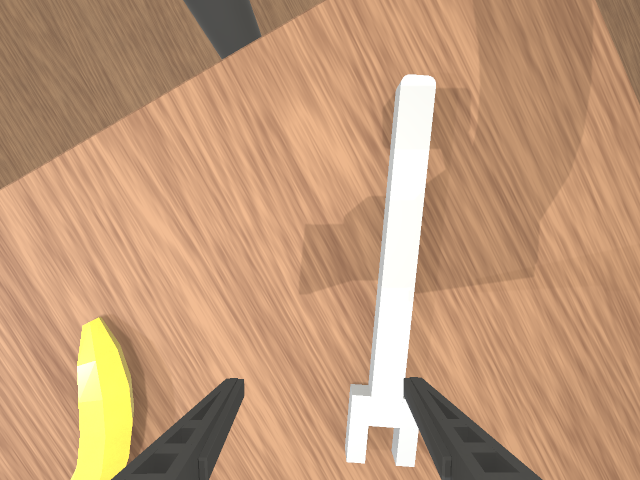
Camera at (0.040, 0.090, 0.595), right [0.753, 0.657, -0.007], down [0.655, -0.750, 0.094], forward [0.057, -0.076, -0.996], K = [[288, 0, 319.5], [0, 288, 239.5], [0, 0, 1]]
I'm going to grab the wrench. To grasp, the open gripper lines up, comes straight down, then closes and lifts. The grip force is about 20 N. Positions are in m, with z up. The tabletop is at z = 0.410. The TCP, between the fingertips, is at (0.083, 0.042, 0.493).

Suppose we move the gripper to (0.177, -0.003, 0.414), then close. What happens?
It swings in the fingers, since they grip too far from its center of mass.

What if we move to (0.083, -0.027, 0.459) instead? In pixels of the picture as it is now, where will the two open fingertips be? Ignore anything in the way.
(176, 442) and (291, 441)

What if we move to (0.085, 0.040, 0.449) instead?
(266, 340) and (378, 340)
